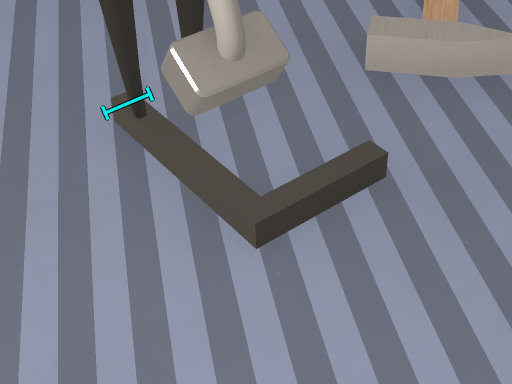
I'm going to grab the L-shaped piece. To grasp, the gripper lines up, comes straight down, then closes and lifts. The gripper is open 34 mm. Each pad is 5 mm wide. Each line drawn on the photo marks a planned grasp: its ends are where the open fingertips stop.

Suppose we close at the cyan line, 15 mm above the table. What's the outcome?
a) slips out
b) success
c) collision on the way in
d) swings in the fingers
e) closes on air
b
